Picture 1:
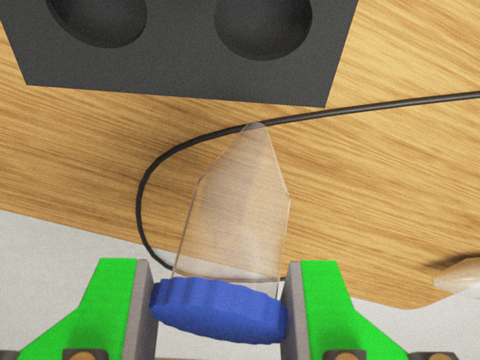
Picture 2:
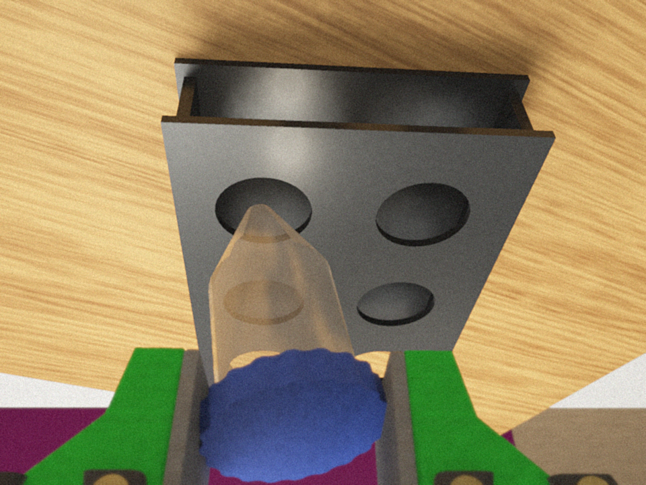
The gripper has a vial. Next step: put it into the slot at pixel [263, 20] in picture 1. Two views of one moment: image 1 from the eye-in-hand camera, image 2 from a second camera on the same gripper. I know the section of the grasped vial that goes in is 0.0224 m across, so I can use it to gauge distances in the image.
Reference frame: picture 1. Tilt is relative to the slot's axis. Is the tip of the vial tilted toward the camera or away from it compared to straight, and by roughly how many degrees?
Toward the camera, 6°

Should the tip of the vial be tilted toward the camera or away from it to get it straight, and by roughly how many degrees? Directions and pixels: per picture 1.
Away from the camera, 6°

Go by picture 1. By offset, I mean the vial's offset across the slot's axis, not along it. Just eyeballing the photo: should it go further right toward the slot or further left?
It should go further right.

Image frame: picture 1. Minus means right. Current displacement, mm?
1.8 mm

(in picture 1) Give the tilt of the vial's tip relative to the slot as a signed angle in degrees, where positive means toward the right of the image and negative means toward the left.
+9°

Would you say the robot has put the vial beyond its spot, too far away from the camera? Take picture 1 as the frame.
Yes

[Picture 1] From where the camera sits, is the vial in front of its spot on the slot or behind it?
behind
